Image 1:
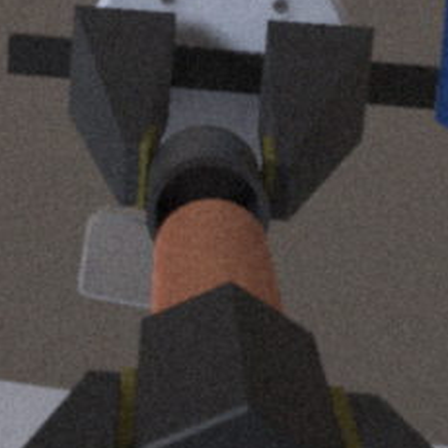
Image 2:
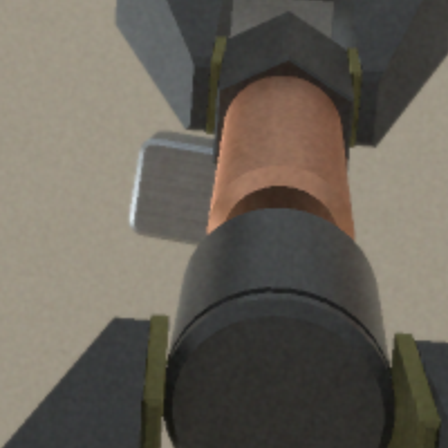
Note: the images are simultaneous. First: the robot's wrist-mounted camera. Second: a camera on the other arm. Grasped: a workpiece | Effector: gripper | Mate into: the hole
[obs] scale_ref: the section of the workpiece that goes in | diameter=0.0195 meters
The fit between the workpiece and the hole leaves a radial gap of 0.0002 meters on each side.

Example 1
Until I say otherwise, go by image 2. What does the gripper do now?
It's lined up and straight, so slide it straight in.
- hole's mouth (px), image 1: [207, 216]
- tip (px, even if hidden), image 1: [211, 249]
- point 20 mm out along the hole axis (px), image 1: [211, 256]
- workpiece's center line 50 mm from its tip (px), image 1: [224, 395]
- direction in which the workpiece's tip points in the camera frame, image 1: [0.07, -0.21, 0.98]
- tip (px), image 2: [280, 241]
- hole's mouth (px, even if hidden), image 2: [279, 301]
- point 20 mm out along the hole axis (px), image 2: [280, 231]
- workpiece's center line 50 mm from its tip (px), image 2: [282, 119]
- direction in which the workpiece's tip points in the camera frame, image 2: [-0.11, 0.19, -0.98]
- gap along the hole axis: 16.9 mm
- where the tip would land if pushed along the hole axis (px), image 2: [279, 301]
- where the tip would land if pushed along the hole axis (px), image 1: [207, 216]
